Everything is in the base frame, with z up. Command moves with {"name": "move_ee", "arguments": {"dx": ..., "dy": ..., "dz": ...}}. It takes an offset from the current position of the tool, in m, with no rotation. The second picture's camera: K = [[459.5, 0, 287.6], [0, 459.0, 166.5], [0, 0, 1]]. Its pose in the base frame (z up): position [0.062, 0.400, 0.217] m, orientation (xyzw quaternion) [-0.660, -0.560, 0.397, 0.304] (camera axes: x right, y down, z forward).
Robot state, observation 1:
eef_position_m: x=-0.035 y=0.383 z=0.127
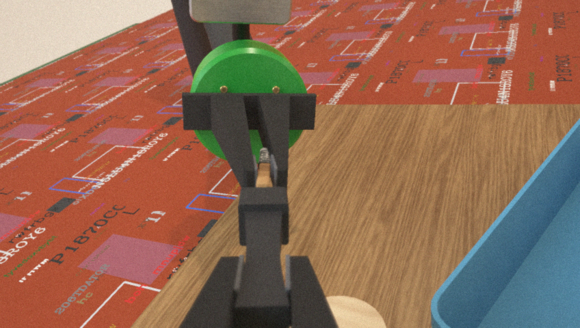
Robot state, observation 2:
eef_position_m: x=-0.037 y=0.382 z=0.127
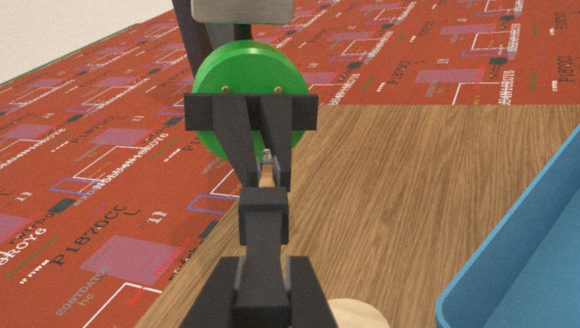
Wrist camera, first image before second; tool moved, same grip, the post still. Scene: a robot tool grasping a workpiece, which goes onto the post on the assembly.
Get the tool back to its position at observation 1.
{"name": "move_ee", "arguments": {"dx": 0.002, "dy": 0.001, "dz": 0.000}}

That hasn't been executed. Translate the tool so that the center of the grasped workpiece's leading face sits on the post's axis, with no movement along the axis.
{"name": "move_ee", "arguments": {"dx": 0.000, "dy": 0.000, "dz": 0.000}}
